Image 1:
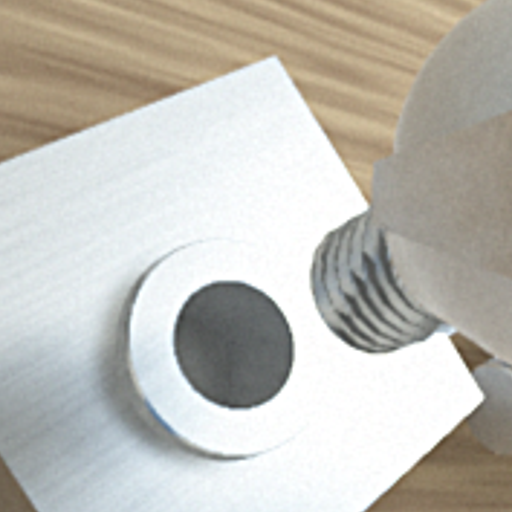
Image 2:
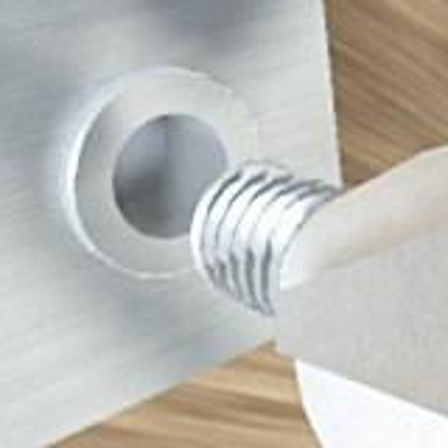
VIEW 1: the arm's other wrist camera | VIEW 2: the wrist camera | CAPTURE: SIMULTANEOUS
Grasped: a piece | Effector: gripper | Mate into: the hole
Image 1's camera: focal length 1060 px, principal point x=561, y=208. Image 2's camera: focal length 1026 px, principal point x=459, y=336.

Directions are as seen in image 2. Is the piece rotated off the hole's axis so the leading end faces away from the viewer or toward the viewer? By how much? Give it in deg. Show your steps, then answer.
Leading end at x=247, y=227
10 mm back along its center line: x=301, y=252
If it were straight, that would be at x=298, y=253
The difference has a component of 2.8 px away from the viewer
At about 6.78 px/mm, that's 2.8 / 6.78 = 0.4 mm
Its tail end leans asin(0.4 / 10) = 2° that way, so its leading end points toward the viewer
=> Toward, 2°
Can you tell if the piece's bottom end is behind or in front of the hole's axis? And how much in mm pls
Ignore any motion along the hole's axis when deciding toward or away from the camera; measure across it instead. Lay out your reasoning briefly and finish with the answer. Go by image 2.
Image 2: leading end at x=247, y=227, hole at x=172, y=177
Image 1: leading end at x=368, y=288, hole at x=237, y=343
Let g be the gap along the axis, d the offset away from image 2's camera, and s the offset downward in image 2
s ≈ 1.3 mm
In image 2 it looks 10.0 mm out along the axis: 0.55 g + 0.83 d - 0.01 s = 10.0
In image 1 it looks 15.8 mm out along the axis: 0.54 g - 0.69 d + 0.49 s = 15.8
Solving: g = 23.6 mm, d = -3.5 mm
=> In front, 3.5 mm
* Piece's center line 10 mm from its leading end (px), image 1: x=417, y=264
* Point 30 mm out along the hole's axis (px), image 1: x=374, y=276
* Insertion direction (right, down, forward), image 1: [-0.70, 0.33, 0.63]
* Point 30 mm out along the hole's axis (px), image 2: x=306, y=244
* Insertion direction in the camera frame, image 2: [-0.69, -0.36, 0.62]
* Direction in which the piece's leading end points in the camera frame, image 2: [-0.73, -0.34, 0.59]
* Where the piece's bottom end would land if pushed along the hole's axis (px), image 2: x=147, y=175
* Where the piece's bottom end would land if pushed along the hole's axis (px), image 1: x=263, y=339
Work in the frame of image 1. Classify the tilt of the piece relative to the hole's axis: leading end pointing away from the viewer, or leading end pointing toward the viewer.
Away
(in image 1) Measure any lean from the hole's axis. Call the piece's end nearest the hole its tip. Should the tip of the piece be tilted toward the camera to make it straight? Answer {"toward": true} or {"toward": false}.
{"toward": true}
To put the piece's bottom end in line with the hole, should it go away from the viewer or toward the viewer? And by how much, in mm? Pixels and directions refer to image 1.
Toward, 3.7 mm
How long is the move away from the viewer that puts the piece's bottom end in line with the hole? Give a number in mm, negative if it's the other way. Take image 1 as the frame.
-3.7
